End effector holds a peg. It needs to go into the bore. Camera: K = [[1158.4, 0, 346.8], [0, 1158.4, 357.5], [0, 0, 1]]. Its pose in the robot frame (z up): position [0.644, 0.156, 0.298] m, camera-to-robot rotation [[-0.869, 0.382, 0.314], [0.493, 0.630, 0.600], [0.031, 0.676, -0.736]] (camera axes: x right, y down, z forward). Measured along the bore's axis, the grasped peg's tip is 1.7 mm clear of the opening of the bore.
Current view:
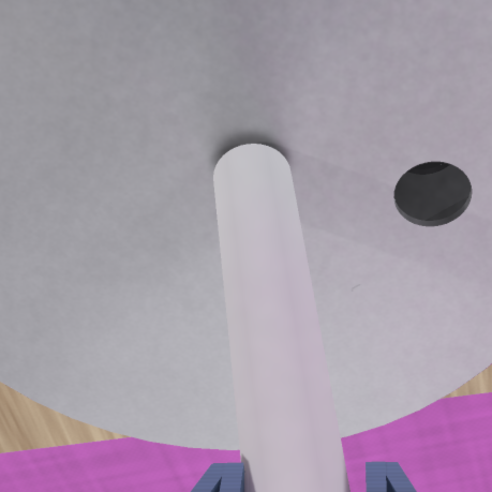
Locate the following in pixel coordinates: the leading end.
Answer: (252, 177)
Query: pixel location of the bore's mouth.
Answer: (432, 194)
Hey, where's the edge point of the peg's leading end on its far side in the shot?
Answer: (256, 209)
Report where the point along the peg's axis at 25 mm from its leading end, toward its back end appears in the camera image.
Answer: (267, 281)
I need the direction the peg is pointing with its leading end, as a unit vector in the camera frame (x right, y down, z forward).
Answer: [-0.14, -0.67, 0.73]
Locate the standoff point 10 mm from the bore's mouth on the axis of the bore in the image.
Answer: (438, 233)
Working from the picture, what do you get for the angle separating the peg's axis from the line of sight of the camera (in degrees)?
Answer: 34
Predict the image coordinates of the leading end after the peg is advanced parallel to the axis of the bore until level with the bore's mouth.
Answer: (252, 171)
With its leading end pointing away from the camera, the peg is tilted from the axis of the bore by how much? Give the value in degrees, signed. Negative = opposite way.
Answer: 0
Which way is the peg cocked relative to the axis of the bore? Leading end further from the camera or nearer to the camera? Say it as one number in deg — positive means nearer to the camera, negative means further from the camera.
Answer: 0
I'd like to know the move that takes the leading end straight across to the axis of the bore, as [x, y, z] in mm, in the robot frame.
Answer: [-21.4, 17.7, 0.0]
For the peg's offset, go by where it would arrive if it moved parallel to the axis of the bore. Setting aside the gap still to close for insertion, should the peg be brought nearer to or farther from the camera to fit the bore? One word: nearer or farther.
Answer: farther
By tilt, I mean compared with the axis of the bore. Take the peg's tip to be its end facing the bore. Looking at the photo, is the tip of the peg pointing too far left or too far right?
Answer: It's pointing too far left.
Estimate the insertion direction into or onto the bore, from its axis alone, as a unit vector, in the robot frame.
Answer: [0.00, 0.00, -1.00]
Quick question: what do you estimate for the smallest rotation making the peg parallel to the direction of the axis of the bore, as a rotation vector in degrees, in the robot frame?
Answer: [3, 5, 0]
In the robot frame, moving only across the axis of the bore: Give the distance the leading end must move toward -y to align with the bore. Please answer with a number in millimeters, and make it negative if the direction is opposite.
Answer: -18
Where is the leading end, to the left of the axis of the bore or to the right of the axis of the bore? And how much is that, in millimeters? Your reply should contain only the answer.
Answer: 27 mm left
